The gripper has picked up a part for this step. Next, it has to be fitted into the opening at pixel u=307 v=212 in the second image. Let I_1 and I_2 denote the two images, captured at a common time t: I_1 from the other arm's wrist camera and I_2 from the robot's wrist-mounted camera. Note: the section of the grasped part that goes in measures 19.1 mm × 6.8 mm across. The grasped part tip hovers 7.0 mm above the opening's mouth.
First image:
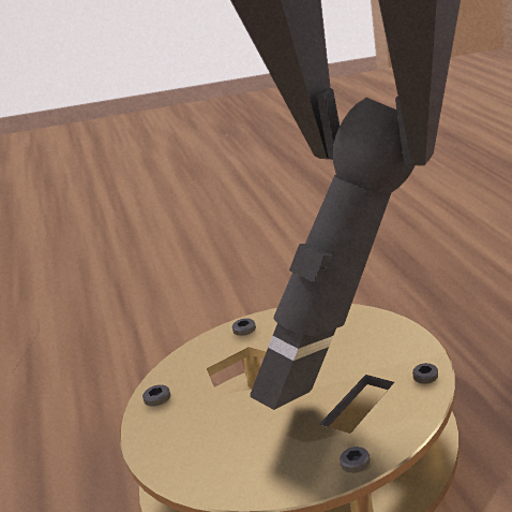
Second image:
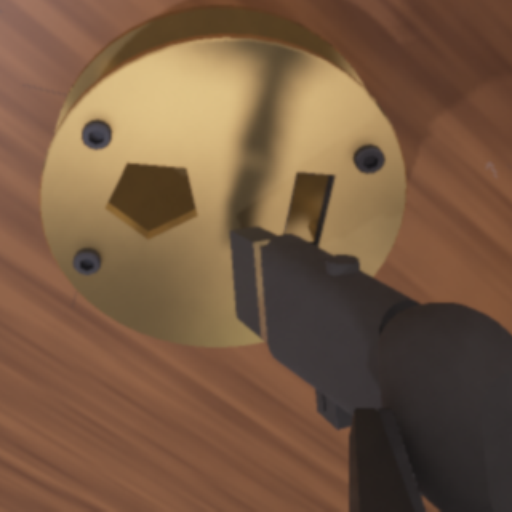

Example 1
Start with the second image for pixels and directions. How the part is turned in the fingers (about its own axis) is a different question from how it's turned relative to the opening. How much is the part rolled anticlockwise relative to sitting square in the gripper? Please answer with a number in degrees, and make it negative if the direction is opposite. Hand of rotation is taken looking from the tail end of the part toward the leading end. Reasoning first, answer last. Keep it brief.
Across its leading end, its midline runs from (242, 229) to (249, 312)
Square in the fingers, that would run from (245, 229) to (246, 312)
So it's rolled about 4° anticlockwise
Answer: 4

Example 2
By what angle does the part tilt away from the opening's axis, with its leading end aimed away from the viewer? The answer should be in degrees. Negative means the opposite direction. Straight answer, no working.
21

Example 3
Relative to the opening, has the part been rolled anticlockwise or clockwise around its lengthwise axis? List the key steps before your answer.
Across its leading end, its midline runs from (242, 229) to (249, 312)
Matched to the opening, that would run from (246, 229) to (245, 312)
So it's rolled about 6° anticlockwise
Answer: anticlockwise

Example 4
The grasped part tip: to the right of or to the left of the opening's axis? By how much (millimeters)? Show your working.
Leading end at (245, 270), opening at (307, 212)
Gap along the axis ≈ 7.0 mm
Pushed straight in, it lands at (242, 249)
Its miss has a component of 72.5 px to the left
Scale that way ≈ 4.33 px/mm
Offset = 72.5 / 4.33 = 16.7 mm
Answer: left, 16.7 mm

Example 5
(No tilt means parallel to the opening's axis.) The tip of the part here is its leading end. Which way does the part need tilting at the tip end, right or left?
Right

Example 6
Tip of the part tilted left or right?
Left

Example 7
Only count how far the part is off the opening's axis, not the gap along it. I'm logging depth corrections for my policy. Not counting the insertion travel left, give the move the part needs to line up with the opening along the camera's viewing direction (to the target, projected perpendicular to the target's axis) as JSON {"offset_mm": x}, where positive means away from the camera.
{"offset_mm": -6.0}

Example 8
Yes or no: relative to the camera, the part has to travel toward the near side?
Yes

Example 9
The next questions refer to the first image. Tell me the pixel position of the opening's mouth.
(358, 402)

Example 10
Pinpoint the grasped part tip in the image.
(281, 394)

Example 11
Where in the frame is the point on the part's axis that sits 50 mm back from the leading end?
(357, 200)

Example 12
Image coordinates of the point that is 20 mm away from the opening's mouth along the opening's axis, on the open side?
(349, 334)

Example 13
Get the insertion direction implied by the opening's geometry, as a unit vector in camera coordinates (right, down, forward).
[0.05, 0.88, 0.46]

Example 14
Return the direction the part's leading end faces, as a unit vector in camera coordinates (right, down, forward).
[-0.38, 0.91, 0.15]

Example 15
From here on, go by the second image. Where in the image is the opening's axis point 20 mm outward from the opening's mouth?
(329, 275)

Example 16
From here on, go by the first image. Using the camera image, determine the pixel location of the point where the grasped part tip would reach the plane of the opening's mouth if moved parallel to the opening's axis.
(285, 417)
